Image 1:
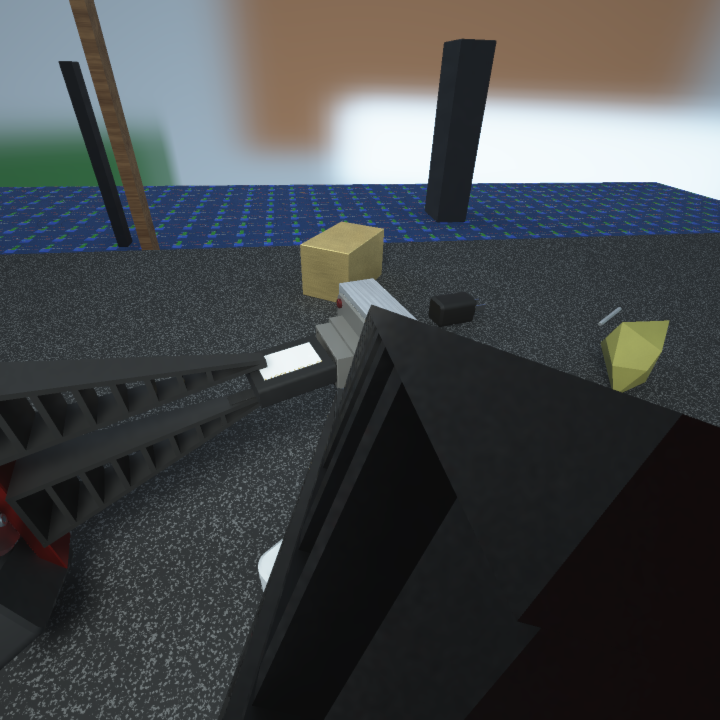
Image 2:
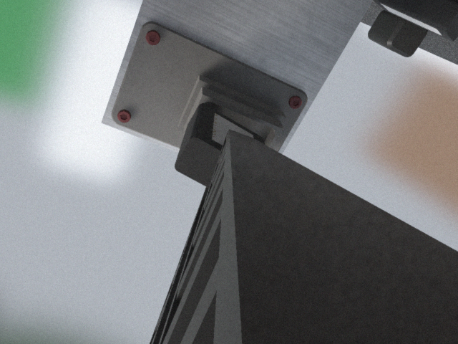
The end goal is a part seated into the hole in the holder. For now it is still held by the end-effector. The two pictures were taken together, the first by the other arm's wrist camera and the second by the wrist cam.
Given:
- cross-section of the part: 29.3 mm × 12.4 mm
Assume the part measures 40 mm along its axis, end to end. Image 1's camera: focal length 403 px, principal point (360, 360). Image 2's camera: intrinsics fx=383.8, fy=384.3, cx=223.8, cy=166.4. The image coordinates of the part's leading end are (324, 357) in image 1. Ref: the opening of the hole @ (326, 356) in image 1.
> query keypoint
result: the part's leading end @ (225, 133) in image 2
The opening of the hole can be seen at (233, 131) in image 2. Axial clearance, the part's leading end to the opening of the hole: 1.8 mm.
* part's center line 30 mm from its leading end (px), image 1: (270, 375)
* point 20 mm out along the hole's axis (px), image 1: (289, 363)
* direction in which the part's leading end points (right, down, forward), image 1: [0.88, -0.30, 0.37]
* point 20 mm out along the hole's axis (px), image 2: (238, 154)
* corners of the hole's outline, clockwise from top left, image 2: (204, 98), (278, 130), (260, 161), (188, 133)
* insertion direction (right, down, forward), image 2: [-0.06, -0.48, 0.88]
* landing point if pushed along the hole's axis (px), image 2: (225, 131)
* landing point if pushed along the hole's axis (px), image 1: (327, 357)
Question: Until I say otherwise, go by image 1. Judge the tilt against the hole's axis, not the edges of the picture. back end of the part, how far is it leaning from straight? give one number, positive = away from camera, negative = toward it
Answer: -3°
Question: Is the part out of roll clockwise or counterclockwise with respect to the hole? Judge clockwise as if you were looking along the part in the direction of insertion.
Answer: clockwise
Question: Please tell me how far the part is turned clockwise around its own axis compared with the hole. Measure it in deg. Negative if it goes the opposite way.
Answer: +6
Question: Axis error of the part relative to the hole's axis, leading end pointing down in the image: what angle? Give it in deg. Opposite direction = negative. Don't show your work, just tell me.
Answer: -6
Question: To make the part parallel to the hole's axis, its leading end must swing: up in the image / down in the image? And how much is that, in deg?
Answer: down, 6 degrees
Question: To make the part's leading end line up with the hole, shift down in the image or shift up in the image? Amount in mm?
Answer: up, 0.7 mm
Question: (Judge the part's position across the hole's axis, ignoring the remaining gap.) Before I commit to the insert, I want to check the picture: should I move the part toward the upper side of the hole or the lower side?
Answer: Move it toward the upper side in the picture.
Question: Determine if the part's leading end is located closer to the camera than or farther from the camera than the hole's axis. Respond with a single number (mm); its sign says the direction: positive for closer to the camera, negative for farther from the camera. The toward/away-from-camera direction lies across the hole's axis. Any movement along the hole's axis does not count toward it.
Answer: +3.3
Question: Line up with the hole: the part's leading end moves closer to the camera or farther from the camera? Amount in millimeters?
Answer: farther, 3.3 mm
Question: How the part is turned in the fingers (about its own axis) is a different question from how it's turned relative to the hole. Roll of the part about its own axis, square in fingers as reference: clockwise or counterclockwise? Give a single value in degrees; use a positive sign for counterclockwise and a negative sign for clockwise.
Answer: -10
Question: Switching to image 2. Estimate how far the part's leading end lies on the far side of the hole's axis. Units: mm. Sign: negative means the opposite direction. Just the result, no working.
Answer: -0.7
